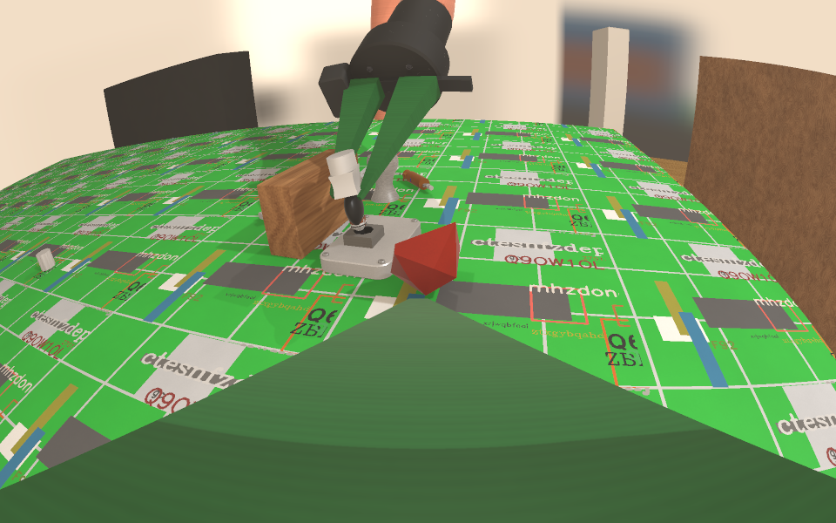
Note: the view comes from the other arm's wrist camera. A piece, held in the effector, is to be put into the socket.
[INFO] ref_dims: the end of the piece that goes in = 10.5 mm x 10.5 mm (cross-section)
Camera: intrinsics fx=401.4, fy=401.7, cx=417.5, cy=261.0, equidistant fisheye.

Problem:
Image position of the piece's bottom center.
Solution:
(360, 229)
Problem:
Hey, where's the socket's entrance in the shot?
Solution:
(363, 230)
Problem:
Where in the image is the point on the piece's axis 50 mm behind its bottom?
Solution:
(341, 158)
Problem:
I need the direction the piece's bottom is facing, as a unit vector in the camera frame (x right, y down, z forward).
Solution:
[0.21, 0.89, 0.41]
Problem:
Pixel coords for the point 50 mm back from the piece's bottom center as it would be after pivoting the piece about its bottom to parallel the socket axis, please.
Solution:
(352, 158)
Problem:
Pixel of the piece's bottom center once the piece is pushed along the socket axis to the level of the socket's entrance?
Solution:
(360, 233)
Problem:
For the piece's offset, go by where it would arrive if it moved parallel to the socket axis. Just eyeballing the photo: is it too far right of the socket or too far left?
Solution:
It's too far left.
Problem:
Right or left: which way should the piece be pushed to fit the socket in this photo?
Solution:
It should be pushed to the right.
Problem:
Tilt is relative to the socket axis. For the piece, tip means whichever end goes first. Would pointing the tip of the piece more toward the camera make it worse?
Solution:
Yes
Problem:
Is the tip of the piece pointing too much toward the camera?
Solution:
Yes
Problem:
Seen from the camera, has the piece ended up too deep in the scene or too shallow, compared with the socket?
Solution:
Too shallow
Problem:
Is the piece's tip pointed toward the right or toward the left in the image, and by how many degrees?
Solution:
Toward the right, 9°
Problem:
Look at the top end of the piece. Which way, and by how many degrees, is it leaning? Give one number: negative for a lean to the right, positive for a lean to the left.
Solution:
+9°
